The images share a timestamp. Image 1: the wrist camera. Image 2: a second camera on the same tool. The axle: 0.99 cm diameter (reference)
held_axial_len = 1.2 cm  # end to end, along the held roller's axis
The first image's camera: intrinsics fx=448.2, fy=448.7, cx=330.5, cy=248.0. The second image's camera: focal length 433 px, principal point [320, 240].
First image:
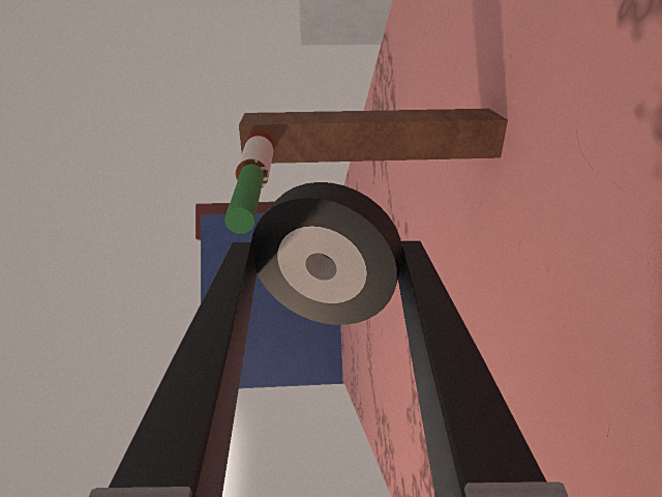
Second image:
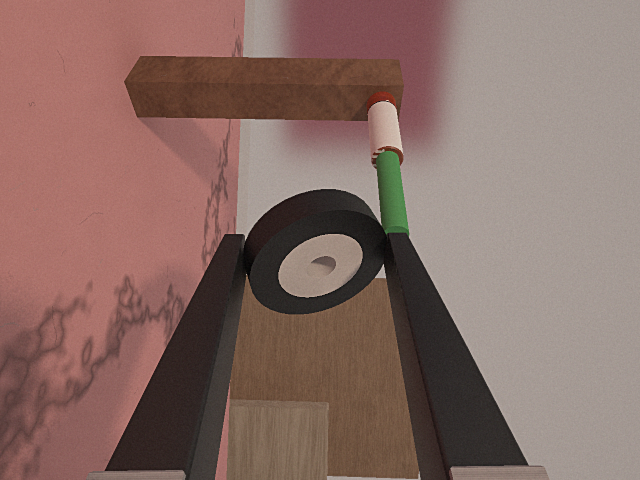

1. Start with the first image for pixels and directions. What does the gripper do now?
Tilt the held roller's rear end 19 degrees right and 7 degrees to the near side, pivoting on its leading end. Shift the held roller 31.3 mm left and 2.0 mm to the near side. Then push it straight on.
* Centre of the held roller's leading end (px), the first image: [331, 246]
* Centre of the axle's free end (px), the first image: [239, 220]
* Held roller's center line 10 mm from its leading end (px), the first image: [322, 264]
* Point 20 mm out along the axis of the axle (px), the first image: [231, 249]
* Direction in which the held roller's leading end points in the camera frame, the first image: [0.29, -0.54, 0.79]
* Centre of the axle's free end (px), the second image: [395, 235]
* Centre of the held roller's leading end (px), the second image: [310, 244]
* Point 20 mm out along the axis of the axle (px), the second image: [400, 279]
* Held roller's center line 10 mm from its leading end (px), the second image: [319, 264]
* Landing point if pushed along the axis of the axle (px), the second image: [312, 222]
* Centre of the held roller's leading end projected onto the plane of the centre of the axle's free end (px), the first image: [330, 232]
